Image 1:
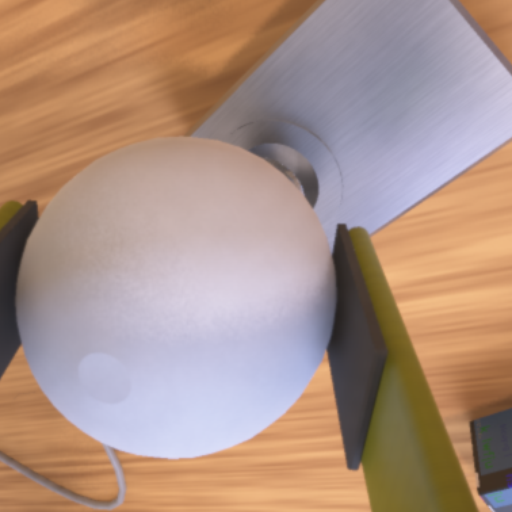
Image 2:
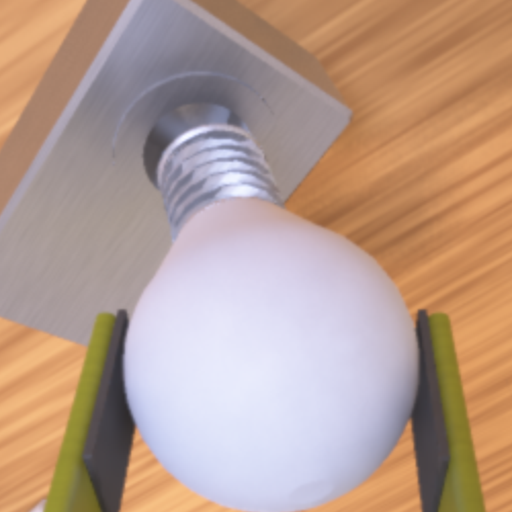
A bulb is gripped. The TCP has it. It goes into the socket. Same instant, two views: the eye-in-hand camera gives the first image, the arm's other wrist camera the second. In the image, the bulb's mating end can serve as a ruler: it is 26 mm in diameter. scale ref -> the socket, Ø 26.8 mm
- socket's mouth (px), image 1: (274, 186)
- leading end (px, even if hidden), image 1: (262, 199)
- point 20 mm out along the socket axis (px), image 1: (256, 215)
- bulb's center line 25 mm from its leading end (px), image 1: (236, 228)
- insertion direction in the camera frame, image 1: [0.26, -0.40, 0.88]
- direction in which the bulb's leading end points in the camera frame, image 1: [0.24, -0.27, 0.93]
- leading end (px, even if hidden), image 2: (211, 167)
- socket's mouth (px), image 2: (199, 155)
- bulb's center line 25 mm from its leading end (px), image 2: (234, 242)
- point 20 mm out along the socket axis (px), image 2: (214, 201)
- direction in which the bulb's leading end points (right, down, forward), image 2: [-0.25, -0.77, 0.58]
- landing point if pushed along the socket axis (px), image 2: (205, 150)
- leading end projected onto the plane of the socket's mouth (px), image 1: (268, 188)

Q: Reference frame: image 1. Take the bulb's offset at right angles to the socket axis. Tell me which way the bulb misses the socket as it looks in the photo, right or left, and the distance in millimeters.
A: Left, 1.7 millimeters

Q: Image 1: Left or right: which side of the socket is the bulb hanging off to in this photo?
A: left

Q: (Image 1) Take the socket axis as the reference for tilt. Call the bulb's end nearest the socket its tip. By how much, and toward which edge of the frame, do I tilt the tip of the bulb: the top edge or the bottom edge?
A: 8° toward the top edge

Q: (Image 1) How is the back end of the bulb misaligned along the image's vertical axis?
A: Tilted up

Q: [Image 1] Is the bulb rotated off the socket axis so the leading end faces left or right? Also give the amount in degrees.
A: 1 deg left

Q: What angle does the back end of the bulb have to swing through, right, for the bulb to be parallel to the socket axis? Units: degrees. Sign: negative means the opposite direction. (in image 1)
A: -1

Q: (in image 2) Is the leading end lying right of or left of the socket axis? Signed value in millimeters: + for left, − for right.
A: -1.9

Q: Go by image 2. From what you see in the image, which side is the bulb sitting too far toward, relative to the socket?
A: The right

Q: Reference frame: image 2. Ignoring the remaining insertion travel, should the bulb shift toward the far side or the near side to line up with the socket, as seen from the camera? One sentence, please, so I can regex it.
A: It should shift toward the far side.

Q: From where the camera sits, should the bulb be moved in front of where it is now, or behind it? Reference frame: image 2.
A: behind
